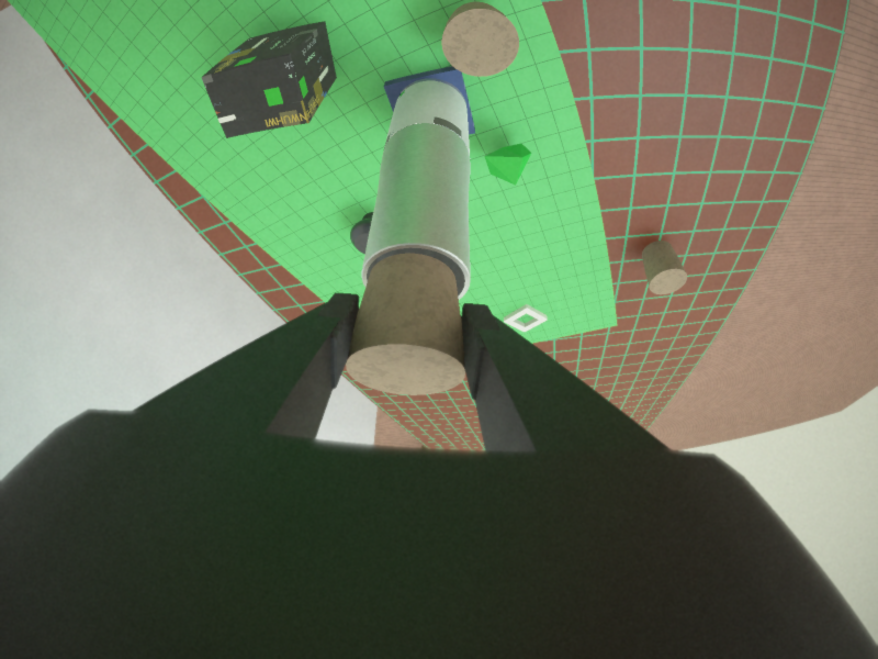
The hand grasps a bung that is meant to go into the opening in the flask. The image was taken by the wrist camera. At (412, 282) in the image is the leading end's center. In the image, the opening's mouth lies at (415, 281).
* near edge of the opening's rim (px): (418, 248)
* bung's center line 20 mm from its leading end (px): (408, 334)
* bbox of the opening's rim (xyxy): [366, 248, 465, 309]
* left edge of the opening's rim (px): (366, 278)
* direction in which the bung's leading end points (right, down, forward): [0.03, -0.86, 0.52]
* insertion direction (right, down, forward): [0.03, -0.86, 0.52]
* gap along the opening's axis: 1.1 mm
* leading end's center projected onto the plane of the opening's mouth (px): (412, 279)
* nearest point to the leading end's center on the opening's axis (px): (415, 284)

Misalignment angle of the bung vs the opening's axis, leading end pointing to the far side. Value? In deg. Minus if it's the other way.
0

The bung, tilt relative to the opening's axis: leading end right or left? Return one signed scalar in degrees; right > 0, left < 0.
0
